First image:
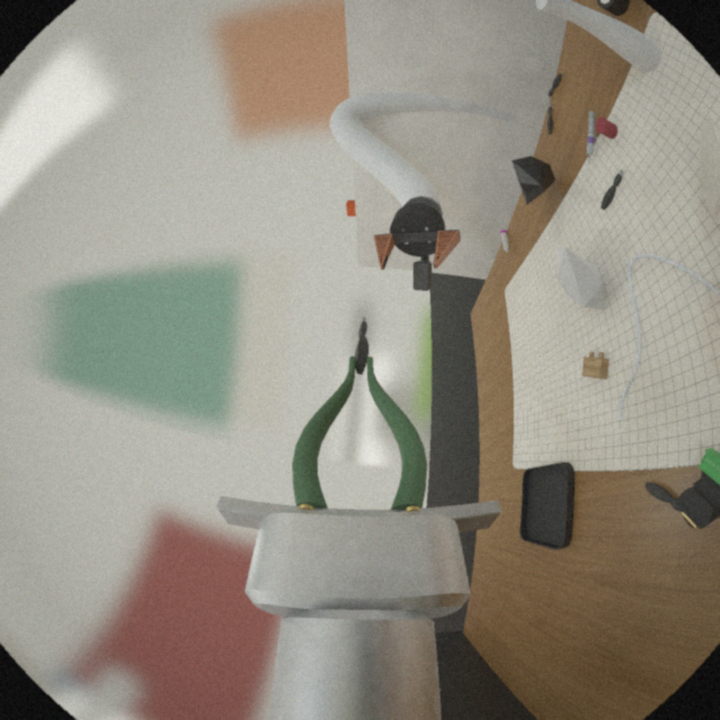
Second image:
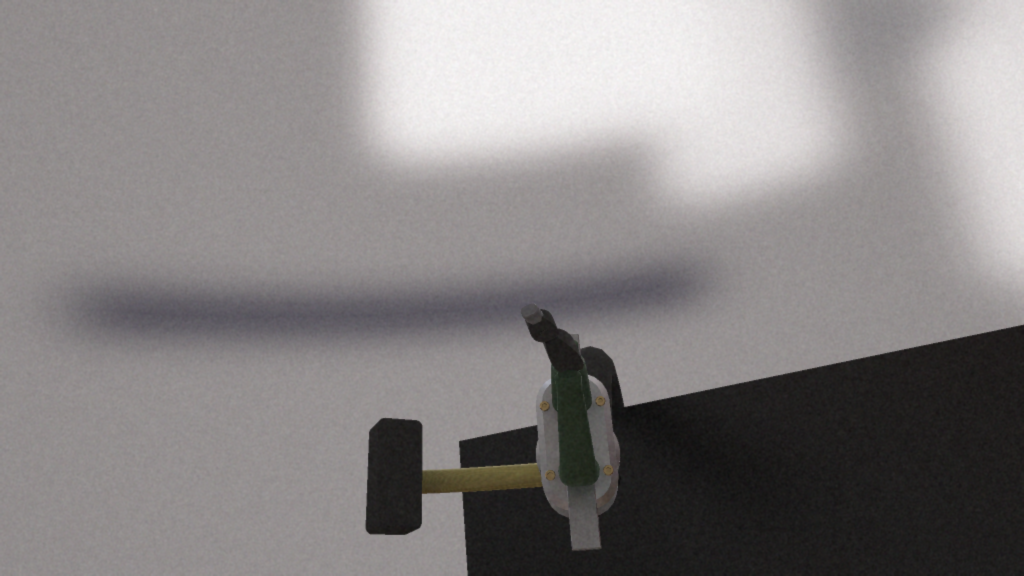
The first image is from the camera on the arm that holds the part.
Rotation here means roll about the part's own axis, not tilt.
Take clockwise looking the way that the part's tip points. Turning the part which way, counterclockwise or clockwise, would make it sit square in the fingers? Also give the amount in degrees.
16° counterclockwise
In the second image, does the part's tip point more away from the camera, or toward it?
toward
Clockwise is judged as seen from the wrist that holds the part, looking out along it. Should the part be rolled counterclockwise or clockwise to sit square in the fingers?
counterclockwise
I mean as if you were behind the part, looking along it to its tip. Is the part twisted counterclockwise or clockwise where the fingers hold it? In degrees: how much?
16° clockwise
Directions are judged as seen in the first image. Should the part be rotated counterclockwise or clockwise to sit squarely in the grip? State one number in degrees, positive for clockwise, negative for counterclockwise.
-16
